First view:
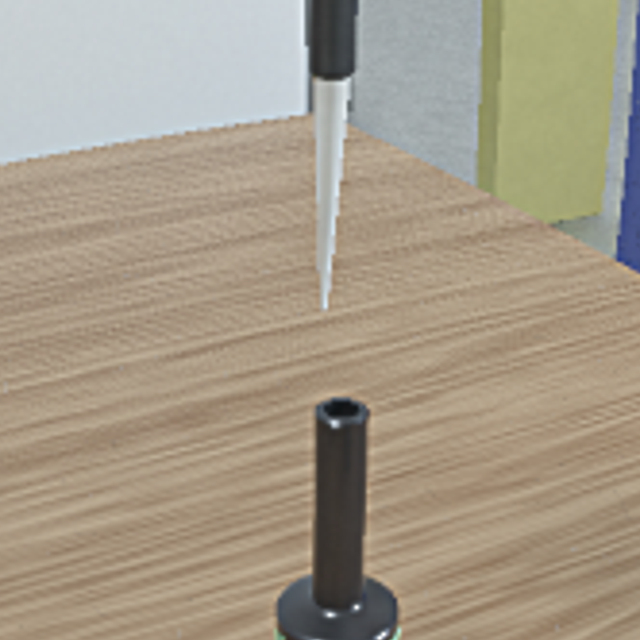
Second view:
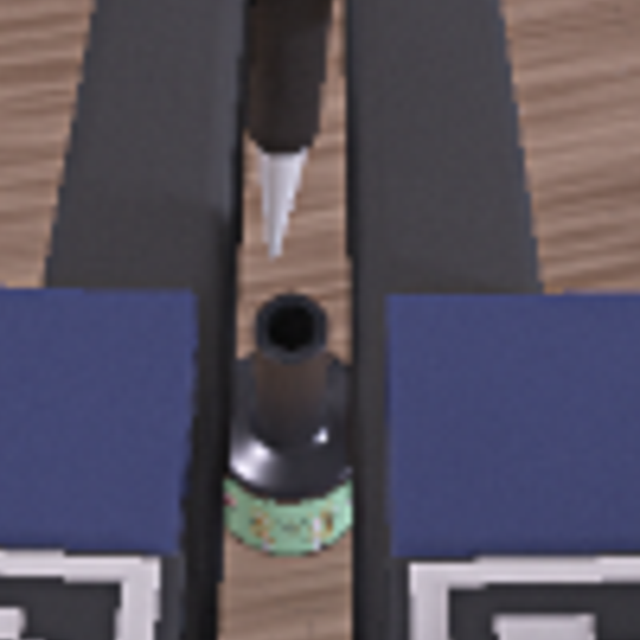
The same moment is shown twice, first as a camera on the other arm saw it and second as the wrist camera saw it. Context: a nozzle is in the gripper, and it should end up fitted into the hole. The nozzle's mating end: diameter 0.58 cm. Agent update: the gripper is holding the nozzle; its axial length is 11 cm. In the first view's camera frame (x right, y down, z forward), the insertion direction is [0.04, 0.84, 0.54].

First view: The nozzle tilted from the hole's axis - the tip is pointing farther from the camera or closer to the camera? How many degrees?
1° farther
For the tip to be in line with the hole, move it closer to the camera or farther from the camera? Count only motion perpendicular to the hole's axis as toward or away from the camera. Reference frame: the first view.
Closer
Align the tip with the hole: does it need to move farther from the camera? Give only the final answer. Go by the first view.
No
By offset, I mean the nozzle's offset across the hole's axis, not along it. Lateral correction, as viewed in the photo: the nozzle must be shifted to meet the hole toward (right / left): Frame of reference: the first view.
Right
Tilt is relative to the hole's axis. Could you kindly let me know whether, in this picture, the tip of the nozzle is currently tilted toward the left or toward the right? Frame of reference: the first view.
The tip is tilted toward the left.
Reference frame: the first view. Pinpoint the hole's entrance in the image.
x=341, y=409
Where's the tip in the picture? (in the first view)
x=323, y=309
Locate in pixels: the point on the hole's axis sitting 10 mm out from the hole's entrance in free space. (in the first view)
x=342, y=358
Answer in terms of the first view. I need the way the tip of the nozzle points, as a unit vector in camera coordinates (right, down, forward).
[0.01, 0.83, 0.55]
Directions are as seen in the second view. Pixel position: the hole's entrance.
x=291, y=327
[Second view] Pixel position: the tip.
x=273, y=253
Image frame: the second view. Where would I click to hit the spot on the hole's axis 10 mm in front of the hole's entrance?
x=291, y=302
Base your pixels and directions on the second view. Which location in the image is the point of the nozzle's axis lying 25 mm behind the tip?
x=278, y=180
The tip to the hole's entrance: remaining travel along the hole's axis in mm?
18.0 mm
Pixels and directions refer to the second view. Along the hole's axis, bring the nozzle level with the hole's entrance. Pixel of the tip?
x=273, y=301
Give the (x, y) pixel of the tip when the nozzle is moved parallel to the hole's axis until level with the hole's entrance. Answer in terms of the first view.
x=323, y=401
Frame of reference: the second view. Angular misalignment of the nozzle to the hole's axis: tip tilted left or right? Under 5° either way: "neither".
neither
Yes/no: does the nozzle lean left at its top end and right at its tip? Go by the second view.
no
